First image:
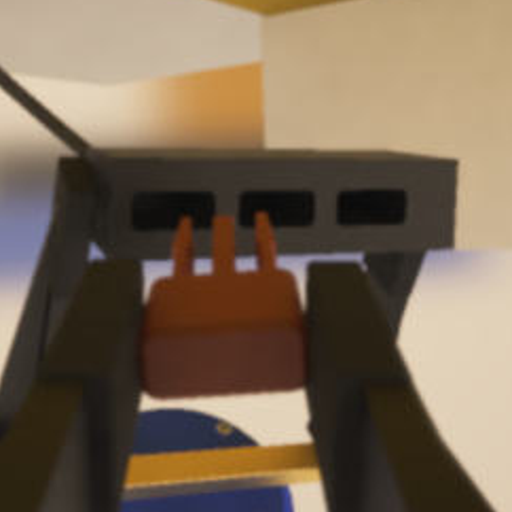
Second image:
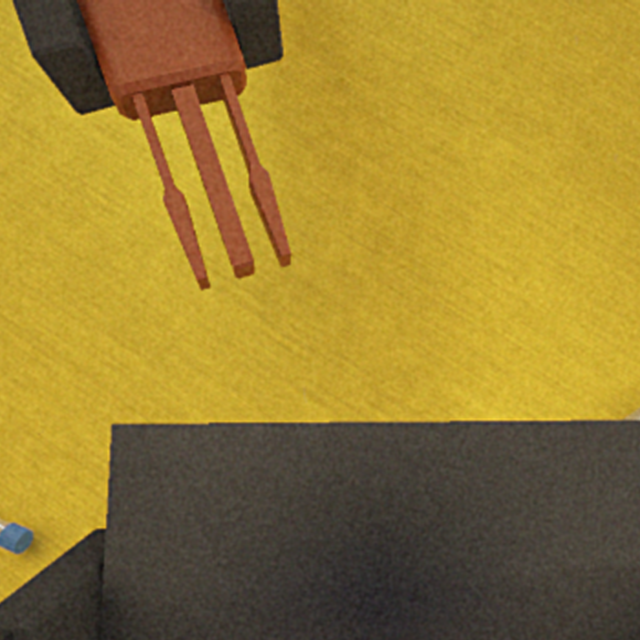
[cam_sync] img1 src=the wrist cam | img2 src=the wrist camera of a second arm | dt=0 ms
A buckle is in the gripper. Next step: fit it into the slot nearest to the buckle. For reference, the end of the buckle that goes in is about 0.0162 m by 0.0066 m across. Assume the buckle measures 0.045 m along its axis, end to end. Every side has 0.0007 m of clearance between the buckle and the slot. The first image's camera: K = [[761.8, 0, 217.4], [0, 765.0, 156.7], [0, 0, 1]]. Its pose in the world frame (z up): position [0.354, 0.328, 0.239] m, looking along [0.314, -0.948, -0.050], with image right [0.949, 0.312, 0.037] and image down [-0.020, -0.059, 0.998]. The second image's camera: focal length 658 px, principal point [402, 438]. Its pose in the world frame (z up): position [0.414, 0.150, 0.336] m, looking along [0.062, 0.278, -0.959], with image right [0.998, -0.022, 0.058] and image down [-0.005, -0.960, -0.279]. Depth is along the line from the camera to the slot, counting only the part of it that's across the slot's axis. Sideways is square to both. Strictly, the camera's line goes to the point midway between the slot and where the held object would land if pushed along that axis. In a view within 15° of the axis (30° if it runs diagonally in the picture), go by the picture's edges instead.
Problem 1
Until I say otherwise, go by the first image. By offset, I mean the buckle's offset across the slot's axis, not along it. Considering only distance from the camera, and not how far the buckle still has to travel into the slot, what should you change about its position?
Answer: Move it closer to the camera
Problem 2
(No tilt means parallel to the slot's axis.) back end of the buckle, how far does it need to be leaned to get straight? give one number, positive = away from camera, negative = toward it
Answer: +12°
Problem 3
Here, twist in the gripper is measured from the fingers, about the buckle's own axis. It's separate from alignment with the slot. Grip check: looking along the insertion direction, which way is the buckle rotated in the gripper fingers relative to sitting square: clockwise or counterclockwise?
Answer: Counterclockwise
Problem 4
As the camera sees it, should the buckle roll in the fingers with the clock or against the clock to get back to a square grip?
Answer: with the clock
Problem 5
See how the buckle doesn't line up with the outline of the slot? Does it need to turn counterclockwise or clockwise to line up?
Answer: clockwise
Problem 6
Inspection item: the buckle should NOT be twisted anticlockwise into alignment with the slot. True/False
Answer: True
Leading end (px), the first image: [225, 233]
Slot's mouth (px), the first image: [174, 210]
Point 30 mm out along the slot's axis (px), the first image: [221, 236]
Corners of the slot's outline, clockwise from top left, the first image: [131, 191], [216, 190], [214, 229], [131, 231]
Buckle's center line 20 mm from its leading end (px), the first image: [224, 278]
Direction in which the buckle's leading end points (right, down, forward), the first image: [0.01, -0.24, 0.97]
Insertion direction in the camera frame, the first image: [-0.31, -0.08, 0.95]
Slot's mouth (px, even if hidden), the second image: [226, 434]
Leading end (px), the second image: [245, 272]
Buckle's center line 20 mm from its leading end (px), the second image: [201, 146]
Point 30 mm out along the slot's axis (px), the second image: [231, 243]
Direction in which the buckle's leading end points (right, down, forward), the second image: [0.32, 0.95, 0.04]
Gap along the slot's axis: 25.1 mm
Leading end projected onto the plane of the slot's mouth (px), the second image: [241, 434]
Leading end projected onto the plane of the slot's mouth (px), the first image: [185, 212]
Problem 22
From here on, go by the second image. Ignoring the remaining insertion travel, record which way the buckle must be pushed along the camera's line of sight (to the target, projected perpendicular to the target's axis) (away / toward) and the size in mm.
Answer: Away, 0.8 mm
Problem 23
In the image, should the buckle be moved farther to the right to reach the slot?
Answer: No
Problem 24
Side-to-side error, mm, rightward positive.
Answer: 2.2 mm
